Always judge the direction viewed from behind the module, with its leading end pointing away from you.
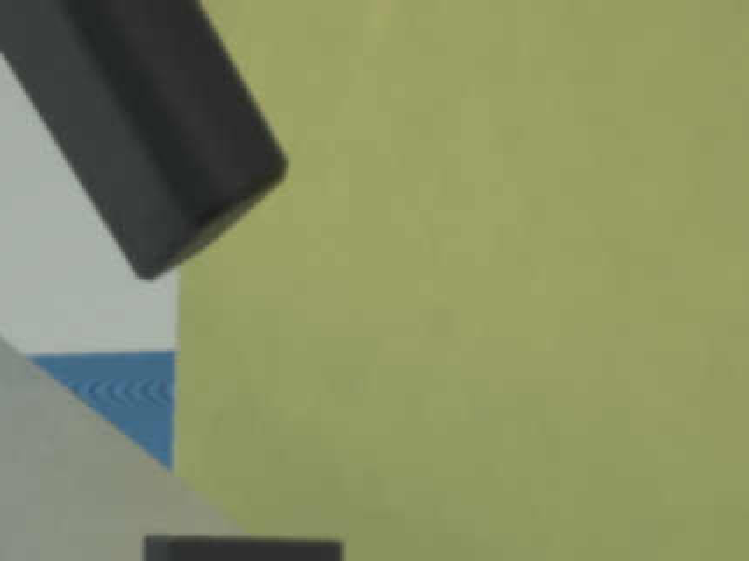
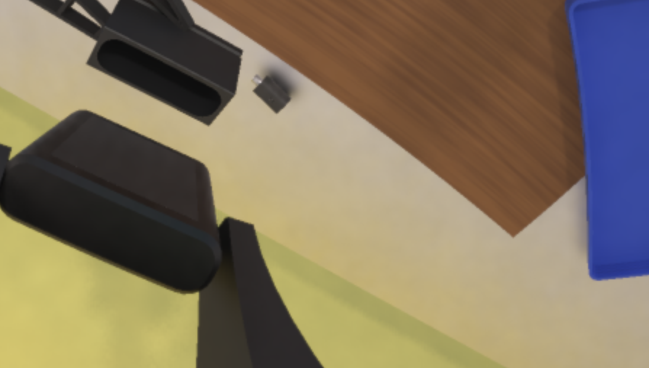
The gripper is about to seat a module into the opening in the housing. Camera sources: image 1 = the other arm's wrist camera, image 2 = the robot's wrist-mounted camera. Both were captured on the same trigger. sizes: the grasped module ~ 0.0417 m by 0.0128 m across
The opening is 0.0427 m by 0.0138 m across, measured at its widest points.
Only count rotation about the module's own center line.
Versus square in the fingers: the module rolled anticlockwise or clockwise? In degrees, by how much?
clockwise, 3°
